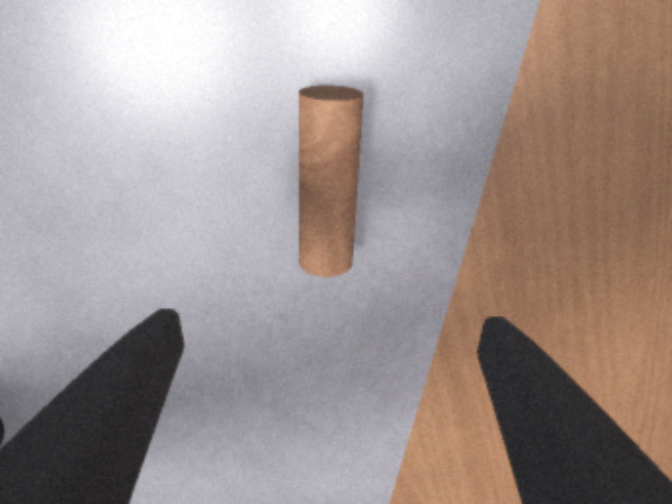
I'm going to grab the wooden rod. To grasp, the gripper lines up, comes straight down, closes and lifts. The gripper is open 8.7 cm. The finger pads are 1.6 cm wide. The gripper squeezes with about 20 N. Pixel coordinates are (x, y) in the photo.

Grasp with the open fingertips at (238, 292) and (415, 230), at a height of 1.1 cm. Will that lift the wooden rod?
No.
